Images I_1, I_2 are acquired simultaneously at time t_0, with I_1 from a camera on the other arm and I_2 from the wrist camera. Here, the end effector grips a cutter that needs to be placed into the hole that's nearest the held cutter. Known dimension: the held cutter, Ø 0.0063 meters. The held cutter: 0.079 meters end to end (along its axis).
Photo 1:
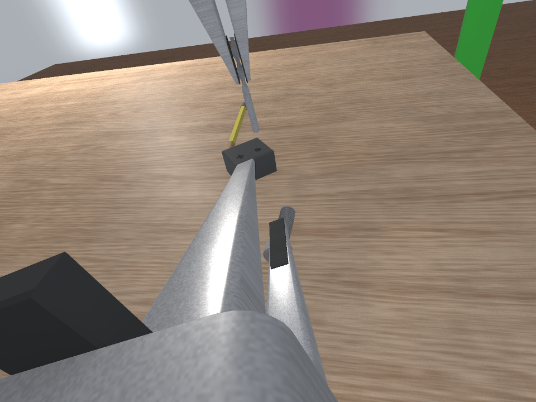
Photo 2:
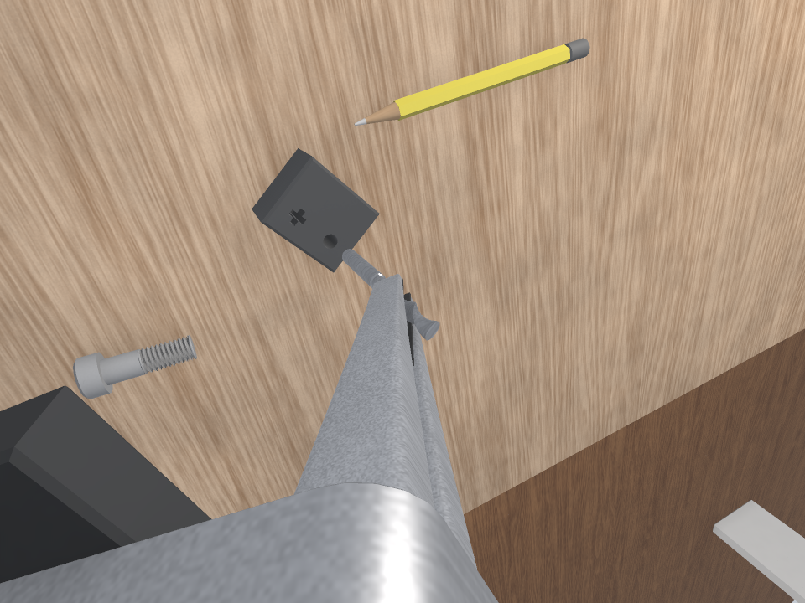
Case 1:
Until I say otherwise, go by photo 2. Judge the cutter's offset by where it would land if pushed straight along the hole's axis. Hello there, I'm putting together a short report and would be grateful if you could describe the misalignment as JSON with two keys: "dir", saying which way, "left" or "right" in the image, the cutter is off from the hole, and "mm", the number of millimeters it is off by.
{"dir": "right", "mm": 2}
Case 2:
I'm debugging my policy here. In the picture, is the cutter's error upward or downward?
Downward
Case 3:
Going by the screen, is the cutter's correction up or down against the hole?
The correction is up on the screen.
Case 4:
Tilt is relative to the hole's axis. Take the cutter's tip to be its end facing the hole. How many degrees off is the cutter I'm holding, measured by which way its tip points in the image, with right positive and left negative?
2°
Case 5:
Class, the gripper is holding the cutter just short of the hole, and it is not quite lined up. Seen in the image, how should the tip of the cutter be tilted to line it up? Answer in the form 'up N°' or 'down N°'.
up 3°
